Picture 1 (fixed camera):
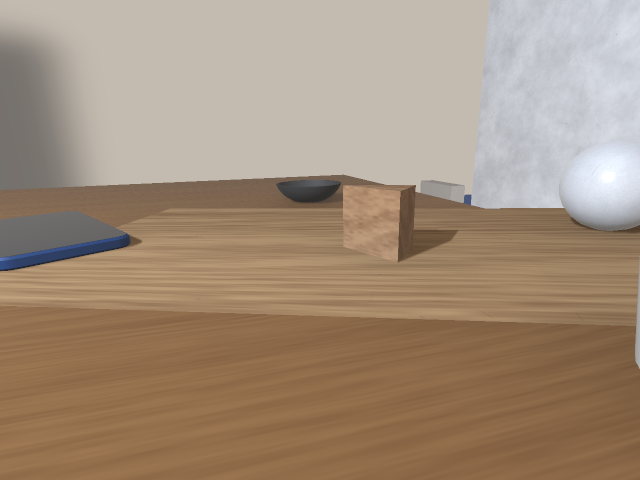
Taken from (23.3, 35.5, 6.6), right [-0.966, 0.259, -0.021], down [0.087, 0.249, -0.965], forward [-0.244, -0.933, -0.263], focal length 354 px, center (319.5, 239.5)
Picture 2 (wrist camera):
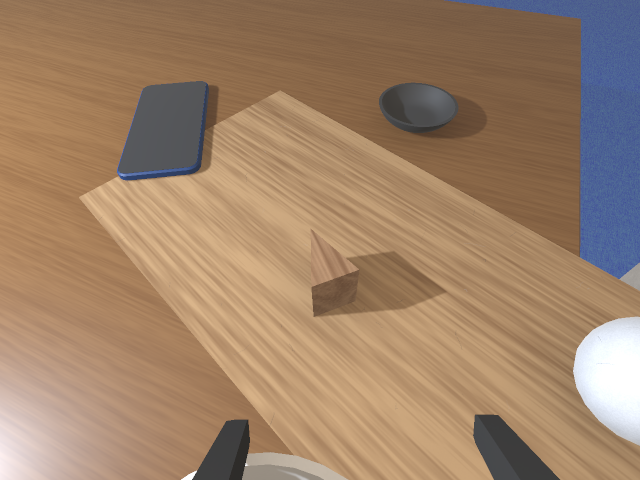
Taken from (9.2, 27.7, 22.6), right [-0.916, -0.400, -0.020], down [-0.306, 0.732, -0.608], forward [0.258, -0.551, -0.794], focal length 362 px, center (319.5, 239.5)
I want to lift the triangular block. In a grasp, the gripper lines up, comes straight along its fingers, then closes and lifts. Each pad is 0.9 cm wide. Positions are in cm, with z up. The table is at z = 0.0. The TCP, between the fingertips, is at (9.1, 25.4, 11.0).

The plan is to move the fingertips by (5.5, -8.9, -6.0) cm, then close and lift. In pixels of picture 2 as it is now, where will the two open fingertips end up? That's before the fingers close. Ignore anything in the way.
(262, 256) and (371, 253)

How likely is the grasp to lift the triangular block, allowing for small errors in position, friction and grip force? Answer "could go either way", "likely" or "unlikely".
unlikely
